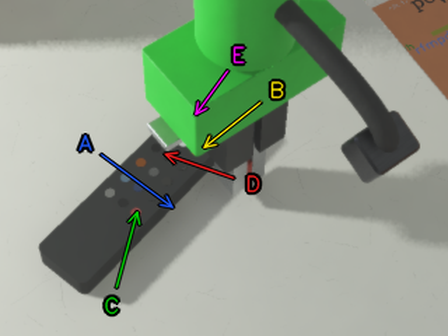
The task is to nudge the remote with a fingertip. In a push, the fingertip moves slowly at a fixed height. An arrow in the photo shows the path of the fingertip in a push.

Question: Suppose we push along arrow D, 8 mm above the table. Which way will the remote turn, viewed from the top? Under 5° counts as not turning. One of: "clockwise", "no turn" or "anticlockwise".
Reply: anticlockwise
